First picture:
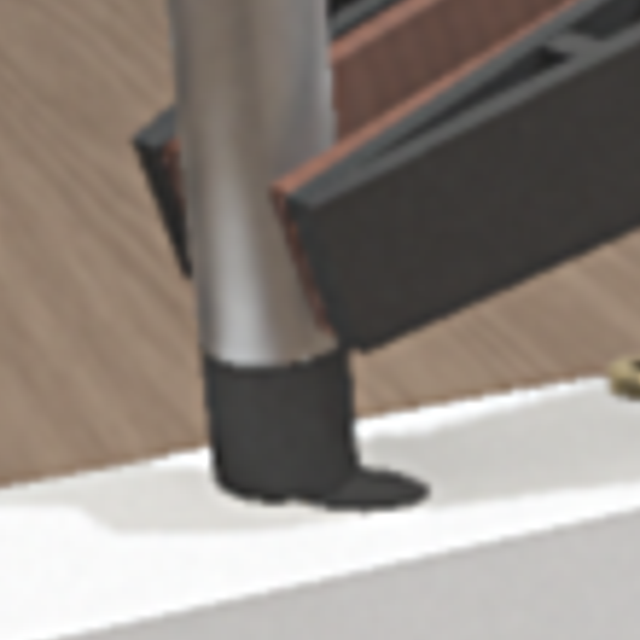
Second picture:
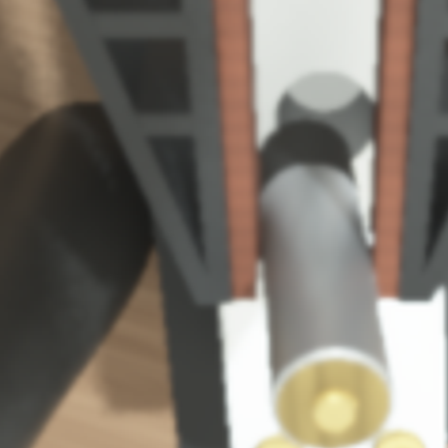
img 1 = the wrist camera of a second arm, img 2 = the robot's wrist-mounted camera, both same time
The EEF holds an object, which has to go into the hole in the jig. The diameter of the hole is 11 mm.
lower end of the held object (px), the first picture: (286, 474)
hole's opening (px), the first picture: (354, 489)
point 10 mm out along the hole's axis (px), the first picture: (361, 354)
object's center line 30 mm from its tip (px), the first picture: (252, 77)
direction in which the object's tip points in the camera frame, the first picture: [0.02, 0.91, 0.41]
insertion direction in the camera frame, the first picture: [-0.08, 0.96, 0.25]
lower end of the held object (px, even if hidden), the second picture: (304, 161)
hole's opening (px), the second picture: (325, 120)
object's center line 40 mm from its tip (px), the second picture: (330, 377)
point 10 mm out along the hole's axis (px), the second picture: (326, 145)
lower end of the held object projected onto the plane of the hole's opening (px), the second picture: (304, 158)
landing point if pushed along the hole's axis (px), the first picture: (285, 488)

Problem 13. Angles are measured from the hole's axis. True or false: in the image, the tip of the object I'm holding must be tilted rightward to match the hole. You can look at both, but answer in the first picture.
False

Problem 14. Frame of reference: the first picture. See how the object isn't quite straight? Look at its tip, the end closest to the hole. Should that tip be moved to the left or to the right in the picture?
Left

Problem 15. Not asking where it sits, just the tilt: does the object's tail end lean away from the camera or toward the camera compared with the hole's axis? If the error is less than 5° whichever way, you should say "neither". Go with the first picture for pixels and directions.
toward

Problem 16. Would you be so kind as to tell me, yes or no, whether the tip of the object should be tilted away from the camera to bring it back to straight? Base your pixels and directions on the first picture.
No

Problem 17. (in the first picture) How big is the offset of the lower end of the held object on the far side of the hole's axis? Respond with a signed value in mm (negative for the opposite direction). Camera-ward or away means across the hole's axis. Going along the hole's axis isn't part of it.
-0.6

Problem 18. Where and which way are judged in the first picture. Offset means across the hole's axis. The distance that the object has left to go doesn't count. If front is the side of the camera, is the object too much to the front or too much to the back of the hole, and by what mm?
Too much to the front, 0.6 mm.

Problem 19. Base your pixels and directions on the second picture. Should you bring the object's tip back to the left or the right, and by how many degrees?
The right, 4°

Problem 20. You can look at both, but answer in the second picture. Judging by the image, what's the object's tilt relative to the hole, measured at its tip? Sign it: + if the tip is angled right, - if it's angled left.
-4°
